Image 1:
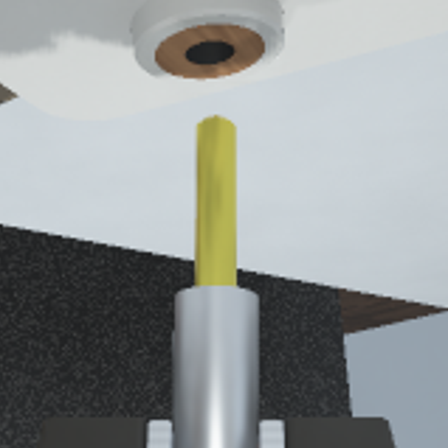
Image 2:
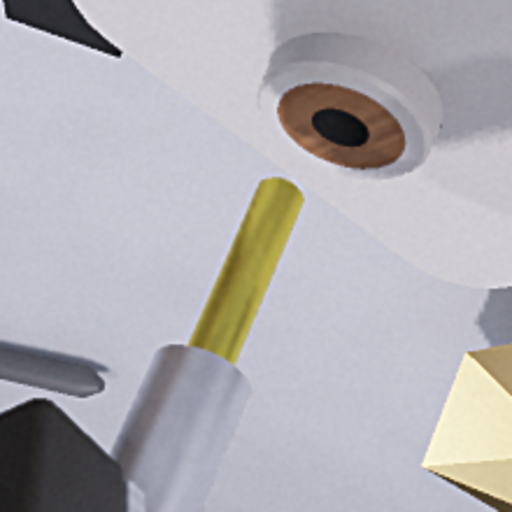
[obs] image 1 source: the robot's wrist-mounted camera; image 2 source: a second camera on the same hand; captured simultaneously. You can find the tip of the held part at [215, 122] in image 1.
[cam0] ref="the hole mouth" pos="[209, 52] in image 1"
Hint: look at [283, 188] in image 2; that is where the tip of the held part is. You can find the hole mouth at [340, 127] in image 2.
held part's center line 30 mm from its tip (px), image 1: [215, 422]
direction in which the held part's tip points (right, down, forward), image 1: [0.00, -0.99, 0.16]
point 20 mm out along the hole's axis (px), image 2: [248, 348]
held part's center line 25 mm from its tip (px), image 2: [167, 455]
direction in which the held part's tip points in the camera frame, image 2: [0.38, -0.86, 0.33]
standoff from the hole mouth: 6 mm
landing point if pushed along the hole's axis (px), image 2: [307, 130]
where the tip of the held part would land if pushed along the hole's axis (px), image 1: [210, 68]
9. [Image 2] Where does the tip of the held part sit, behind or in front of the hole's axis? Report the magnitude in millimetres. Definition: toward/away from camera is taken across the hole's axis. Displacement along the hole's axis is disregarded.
behind, 2 mm
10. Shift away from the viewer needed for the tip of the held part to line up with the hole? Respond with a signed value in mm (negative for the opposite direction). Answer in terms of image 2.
-2
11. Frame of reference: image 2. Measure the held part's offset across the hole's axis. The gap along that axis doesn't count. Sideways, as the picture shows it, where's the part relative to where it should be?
Too far left
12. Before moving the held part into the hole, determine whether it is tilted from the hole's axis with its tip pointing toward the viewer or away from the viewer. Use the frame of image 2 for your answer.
away
